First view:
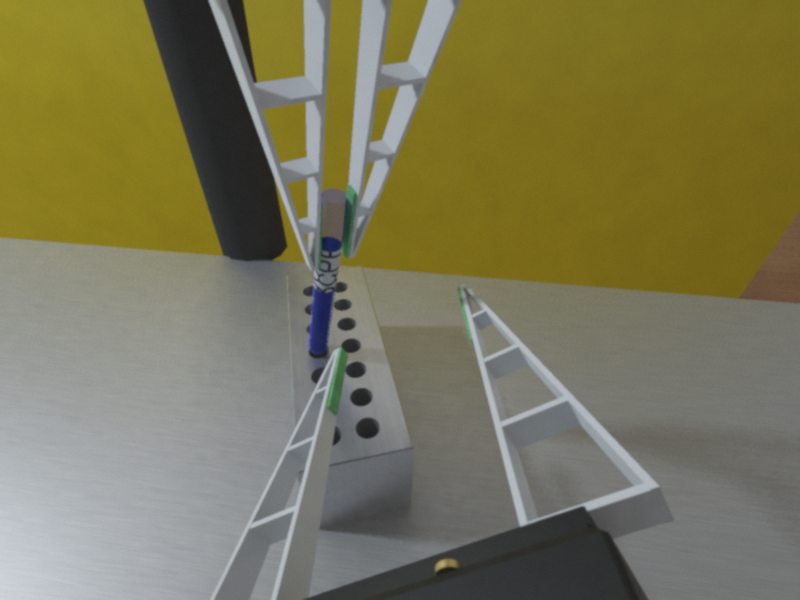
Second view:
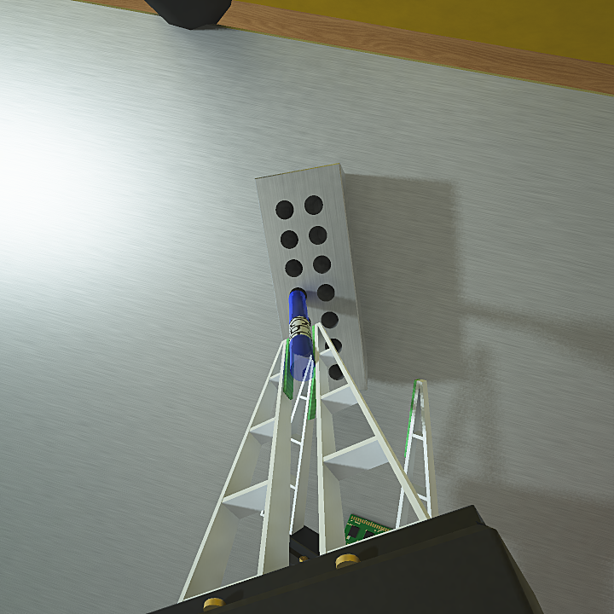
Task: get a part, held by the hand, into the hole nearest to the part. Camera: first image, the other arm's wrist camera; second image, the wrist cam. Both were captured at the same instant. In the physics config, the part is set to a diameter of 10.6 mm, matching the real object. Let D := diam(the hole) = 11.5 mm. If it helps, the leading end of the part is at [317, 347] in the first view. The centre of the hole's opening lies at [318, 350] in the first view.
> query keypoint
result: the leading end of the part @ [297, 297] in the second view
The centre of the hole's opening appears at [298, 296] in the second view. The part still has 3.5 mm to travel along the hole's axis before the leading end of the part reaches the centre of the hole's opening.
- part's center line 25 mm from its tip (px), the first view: [321, 317]
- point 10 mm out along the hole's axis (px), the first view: [316, 338]
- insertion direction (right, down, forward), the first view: [-0.01, 0.76, 0.65]
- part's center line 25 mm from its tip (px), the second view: [298, 310]
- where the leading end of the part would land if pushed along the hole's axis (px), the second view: [297, 296]
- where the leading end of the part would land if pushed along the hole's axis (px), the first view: [318, 351]
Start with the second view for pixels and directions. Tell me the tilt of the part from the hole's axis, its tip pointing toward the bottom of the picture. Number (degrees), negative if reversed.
-5.6
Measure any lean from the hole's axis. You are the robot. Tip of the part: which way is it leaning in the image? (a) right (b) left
b
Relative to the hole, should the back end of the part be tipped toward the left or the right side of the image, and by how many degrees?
Toward the left side, 11.1 degrees
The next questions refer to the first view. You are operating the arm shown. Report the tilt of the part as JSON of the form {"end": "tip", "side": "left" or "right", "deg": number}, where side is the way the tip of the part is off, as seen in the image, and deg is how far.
{"end": "tip", "side": "left", "deg": 9.8}
